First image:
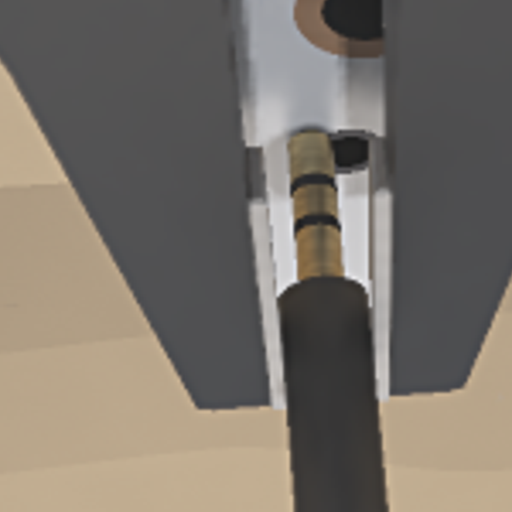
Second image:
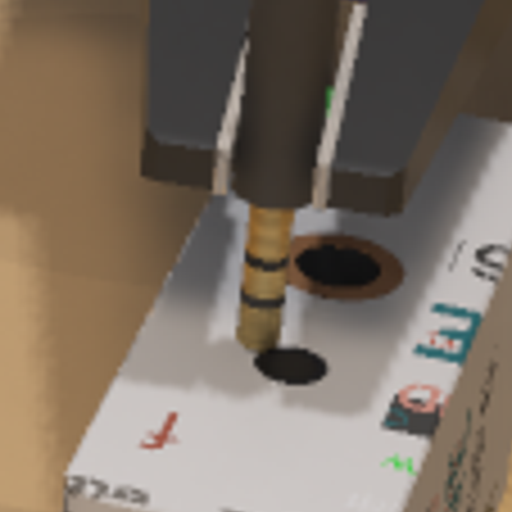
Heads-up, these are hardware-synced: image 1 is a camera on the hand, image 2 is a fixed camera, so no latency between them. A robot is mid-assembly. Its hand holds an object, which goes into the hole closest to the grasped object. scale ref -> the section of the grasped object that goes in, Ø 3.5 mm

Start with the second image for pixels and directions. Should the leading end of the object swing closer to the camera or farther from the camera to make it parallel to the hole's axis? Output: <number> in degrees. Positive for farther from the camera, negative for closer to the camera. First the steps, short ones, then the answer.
If it were straight, the object would be seen about 60° from end-on
It's seen about 60° from end-on
Its back end leans 60 - 60 = 0°
=> 0

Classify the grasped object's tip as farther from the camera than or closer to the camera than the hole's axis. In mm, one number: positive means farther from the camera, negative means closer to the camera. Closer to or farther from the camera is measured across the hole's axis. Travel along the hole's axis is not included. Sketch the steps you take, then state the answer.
The second image: leading end at (257, 344), hole at (291, 365)
The first image: leading end at (309, 139), hole at (348, 151)
Let g be the gap along the axis, d the offset away from the second image's camera, and s the offset to the right in the second image
s ≈ -2.8 mm
In the second image it looks 1.3 mm out along the axis: 0.86 g + 0.51 d = 1.3
In the first image it looks -1.2 mm out along the axis: 0.82 g - 0.57 d - 0.01 s = -1.2
Solving: g = 0.1 mm, d = 2.3 mm
=> +2.3
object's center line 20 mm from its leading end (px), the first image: (329, 371)
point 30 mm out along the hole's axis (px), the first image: (381, 504)
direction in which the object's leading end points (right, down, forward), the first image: [-0.08, -0.93, 0.37]
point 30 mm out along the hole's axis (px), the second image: (329, 27)
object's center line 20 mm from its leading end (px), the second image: (281, 122)
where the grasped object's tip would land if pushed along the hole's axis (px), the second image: (257, 346)
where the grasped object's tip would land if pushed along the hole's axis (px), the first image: (309, 137)

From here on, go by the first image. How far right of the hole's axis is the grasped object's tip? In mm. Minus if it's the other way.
-2.9

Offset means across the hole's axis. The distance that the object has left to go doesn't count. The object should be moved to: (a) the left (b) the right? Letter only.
b
